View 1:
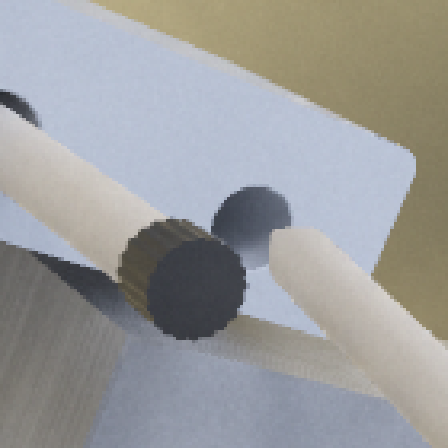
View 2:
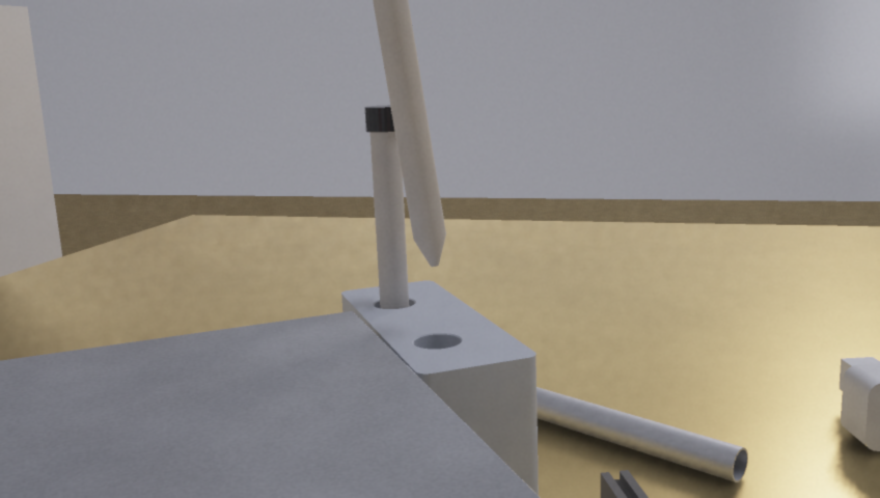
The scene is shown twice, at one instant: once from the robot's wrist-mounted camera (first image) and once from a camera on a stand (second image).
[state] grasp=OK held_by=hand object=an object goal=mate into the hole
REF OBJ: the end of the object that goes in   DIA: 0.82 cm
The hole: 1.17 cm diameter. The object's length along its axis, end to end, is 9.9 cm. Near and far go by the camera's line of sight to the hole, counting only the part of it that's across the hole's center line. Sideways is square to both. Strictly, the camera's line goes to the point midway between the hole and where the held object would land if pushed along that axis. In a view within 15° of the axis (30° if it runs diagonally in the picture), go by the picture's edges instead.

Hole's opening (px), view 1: [252, 229]
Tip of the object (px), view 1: [278, 236]
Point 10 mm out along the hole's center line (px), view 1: [288, 252]
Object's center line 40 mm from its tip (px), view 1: [418, 375]
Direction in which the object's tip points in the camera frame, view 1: [-0.51, -0.45, 0.73]
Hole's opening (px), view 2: [437, 340]
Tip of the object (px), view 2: [434, 265]
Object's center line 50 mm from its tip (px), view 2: [400, 62]
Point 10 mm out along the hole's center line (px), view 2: [435, 301]
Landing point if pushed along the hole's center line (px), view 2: [437, 331]
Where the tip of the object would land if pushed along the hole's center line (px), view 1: [216, 197]
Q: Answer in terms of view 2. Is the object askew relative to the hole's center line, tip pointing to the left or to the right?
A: Right
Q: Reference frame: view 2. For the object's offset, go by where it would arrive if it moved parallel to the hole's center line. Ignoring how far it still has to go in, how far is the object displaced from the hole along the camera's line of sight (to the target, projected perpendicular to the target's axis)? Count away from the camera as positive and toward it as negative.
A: +7.3 mm
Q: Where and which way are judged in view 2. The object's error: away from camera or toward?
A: Away from the camera.
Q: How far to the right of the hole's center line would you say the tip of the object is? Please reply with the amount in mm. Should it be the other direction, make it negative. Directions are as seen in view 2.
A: +0.2
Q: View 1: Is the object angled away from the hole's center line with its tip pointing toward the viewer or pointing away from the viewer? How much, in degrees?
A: Away, 3 deg
